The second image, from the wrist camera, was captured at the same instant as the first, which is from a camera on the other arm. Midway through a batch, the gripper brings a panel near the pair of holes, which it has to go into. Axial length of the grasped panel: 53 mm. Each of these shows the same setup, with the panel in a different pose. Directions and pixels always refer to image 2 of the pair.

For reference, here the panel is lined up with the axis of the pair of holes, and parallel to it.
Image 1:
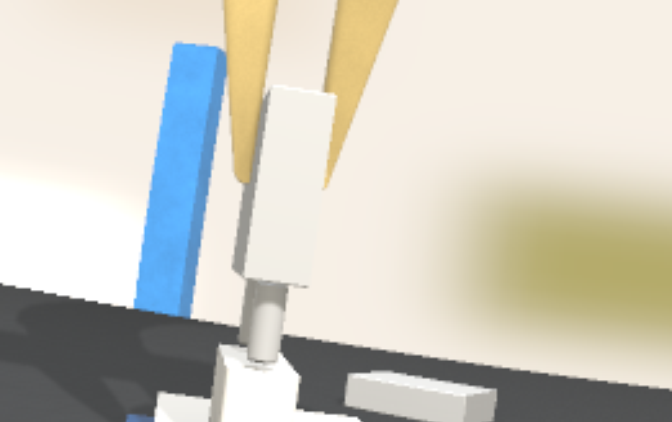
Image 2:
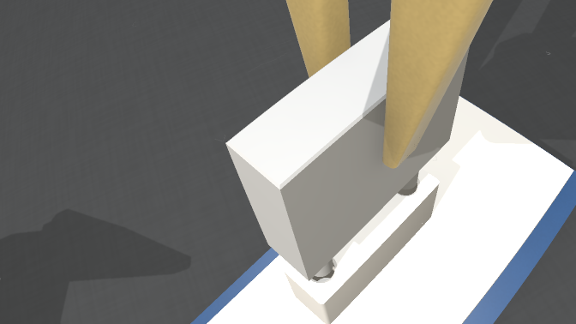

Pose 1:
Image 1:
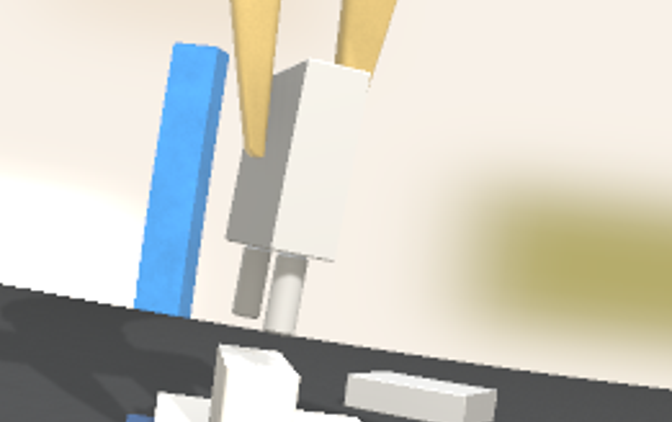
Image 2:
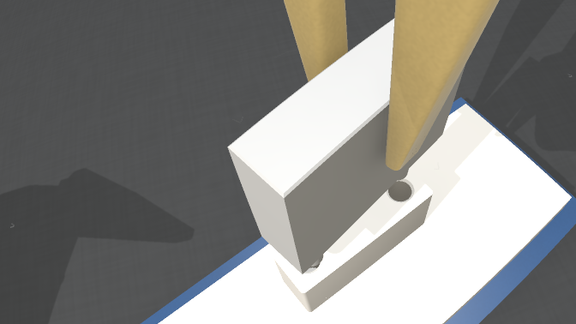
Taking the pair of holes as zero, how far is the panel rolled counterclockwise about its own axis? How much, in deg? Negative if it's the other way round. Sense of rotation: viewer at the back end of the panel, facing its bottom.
8
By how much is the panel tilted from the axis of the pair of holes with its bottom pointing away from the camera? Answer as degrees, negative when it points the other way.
2
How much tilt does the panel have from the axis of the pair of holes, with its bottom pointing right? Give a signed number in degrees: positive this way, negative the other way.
-2
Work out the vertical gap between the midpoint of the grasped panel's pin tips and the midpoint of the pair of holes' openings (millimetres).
7

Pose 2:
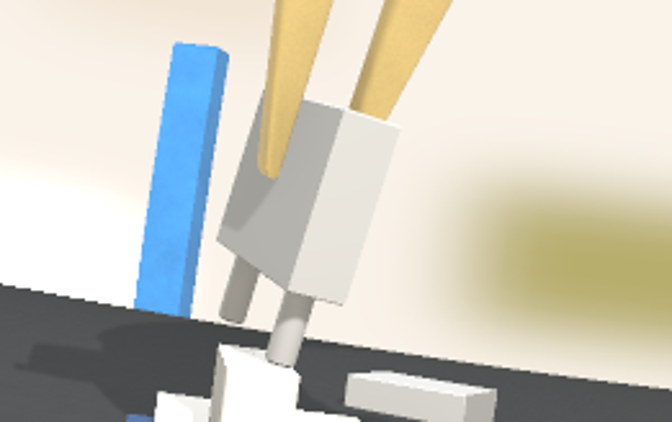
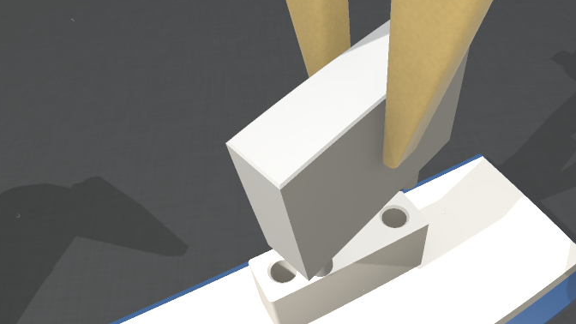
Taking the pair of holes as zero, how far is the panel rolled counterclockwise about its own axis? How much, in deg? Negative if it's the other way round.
17
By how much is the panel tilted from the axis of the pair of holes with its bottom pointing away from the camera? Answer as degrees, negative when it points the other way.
11
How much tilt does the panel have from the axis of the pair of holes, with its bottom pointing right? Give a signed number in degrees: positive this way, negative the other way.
1
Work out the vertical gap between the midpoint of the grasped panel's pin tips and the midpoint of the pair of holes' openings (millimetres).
3
